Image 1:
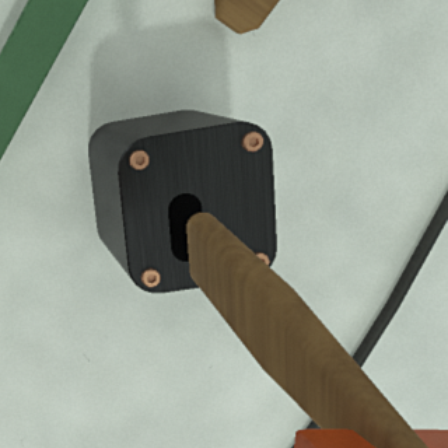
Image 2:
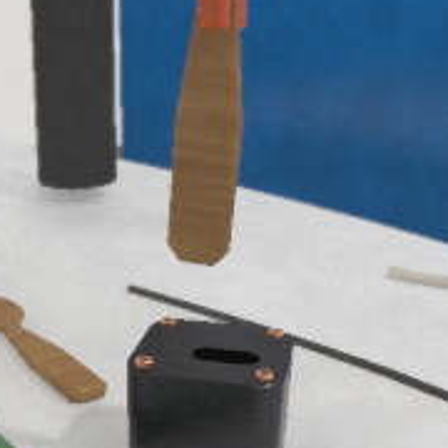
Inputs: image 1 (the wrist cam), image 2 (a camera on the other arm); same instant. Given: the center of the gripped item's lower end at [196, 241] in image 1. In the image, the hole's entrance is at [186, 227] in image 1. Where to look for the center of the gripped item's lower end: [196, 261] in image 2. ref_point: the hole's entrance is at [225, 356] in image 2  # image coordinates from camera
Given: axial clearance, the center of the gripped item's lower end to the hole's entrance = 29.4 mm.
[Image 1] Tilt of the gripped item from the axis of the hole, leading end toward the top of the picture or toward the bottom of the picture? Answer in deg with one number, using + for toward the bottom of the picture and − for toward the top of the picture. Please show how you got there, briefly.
Leading end at [196, 241]
50 mm back along its center line: [327, 384]
If it were straight, that would be at [346, 356]
The difference has a component of 29.1 px toward the bottom of the picture
At about 6.98 px/mm, that's 29.1 / 6.98 = 4.2 mm
Its back end leans asin(4.2 / 50) = 5° that way, so its leading end points toward the top of the picture
Final answer: -5
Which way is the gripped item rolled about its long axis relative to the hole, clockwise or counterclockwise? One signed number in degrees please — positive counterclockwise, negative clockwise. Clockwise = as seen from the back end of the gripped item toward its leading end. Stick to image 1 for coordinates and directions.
1
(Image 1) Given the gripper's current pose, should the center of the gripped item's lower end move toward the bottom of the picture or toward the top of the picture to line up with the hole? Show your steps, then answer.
Leading end at [196, 241], hole at [186, 227]
Gap along the axis ≈ 29.4 mm
Pushed straight in, it lands at [152, 207]
Its miss has a component of 20.4 px toward the top of the picture
Scale that way ≈ 3.68 px/mm
Offset = 20.4 / 3.68 = 5.5 mm
Final answer: Down
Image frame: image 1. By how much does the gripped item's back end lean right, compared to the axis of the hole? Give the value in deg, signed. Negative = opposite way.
-2
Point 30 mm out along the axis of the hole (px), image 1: [238, 267]
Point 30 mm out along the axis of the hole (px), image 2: [229, 252]
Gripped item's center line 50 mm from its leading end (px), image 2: [213, 65]
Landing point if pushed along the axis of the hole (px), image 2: [194, 365]
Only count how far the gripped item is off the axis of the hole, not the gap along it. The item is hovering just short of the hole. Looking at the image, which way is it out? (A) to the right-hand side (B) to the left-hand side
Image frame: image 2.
B
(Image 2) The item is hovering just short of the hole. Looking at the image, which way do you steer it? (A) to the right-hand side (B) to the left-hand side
A
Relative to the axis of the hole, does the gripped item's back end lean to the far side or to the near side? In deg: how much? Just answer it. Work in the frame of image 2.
Near side, 3 degrees
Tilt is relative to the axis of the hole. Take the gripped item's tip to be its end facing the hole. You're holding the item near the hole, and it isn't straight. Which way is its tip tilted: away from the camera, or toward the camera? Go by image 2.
away
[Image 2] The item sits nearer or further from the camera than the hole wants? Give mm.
Nearer, 6.9 mm.
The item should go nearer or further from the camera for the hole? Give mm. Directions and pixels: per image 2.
Further, 6.9 mm.
